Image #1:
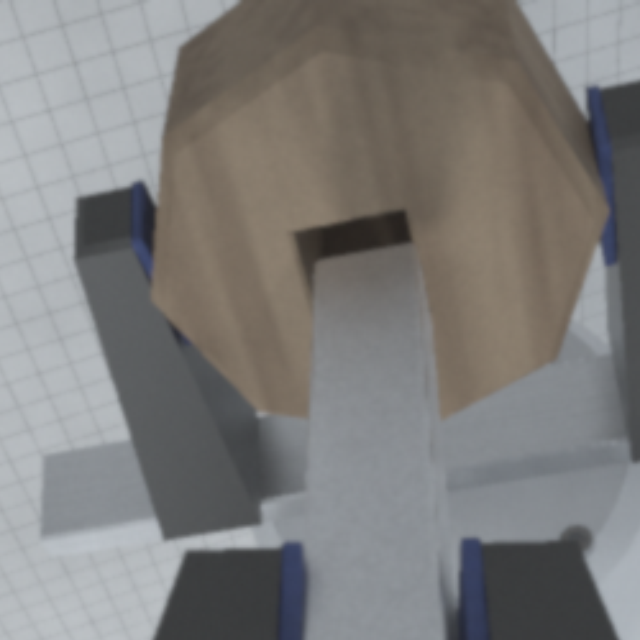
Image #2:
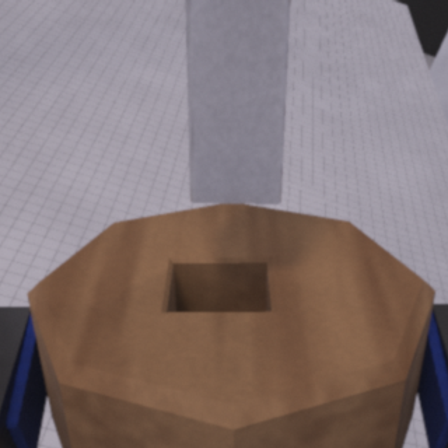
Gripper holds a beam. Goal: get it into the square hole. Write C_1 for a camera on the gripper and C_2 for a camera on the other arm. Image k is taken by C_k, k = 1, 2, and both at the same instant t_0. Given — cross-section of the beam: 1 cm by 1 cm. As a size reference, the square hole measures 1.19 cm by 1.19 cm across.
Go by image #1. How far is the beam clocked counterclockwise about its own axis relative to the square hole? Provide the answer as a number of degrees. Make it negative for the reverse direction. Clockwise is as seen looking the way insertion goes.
-0.9

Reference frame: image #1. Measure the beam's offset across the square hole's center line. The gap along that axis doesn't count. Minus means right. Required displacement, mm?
1 mm

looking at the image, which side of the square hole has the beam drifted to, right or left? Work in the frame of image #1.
right

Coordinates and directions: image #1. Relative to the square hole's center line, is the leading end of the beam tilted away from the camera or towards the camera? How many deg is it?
Away, 4.3°

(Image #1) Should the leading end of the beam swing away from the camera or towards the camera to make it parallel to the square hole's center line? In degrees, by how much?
Towards, 4.3°

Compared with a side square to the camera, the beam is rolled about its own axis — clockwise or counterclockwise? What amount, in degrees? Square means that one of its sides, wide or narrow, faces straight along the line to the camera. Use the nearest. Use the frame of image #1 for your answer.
Counterclockwise, 9.8°

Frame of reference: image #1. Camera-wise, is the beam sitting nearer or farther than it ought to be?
nearer

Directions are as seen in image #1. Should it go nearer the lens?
No

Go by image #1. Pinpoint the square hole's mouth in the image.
[361, 272]

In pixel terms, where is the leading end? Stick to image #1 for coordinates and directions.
[374, 298]

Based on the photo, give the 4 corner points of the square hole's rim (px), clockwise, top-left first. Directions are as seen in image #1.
[292, 233], [405, 211], [426, 308], [320, 328]

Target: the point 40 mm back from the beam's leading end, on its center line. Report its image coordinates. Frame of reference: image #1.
[381, 570]

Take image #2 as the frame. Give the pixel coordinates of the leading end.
[236, 188]

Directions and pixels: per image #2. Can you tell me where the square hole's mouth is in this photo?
[219, 283]

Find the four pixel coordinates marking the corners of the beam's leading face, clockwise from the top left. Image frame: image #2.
[194, 174], [277, 176], [281, 204], [189, 202]

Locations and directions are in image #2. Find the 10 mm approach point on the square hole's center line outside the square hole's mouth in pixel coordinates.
[218, 204]

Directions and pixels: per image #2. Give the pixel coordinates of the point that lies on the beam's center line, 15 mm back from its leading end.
[237, 48]

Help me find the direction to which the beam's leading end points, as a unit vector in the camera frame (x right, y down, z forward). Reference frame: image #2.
[-0.02, 0.86, 0.51]

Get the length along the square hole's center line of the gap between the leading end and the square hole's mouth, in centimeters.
1.0 cm

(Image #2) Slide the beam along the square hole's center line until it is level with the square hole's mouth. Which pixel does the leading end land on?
[236, 268]

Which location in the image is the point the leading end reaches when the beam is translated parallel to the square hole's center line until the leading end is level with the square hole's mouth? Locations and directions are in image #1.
[373, 239]
